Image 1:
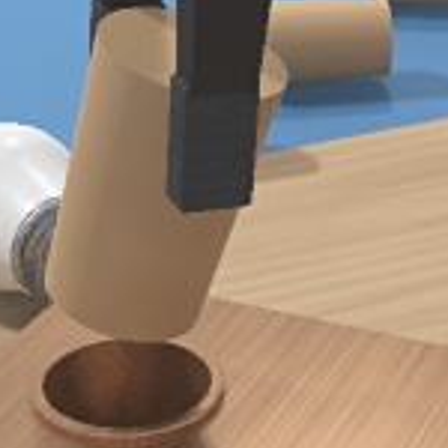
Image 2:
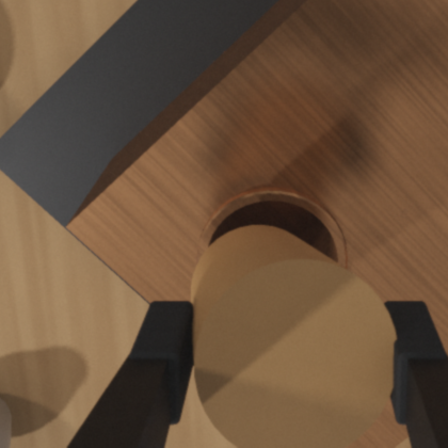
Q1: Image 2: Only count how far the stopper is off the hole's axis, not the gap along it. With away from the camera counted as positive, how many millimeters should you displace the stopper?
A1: 0.7 mm

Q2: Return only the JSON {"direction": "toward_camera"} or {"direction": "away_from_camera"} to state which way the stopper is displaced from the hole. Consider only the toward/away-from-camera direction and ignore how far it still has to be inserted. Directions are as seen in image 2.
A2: {"direction": "toward_camera"}

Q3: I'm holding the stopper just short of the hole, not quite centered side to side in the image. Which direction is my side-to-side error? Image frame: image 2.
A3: Leftward.

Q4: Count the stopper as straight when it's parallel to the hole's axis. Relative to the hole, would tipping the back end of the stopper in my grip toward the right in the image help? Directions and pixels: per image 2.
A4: No

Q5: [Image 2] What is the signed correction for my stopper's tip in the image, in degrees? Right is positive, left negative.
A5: 9°

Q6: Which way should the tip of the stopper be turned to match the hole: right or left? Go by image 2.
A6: Right

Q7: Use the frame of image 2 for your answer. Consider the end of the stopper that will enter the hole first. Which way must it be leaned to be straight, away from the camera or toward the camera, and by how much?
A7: Toward the camera, 15°
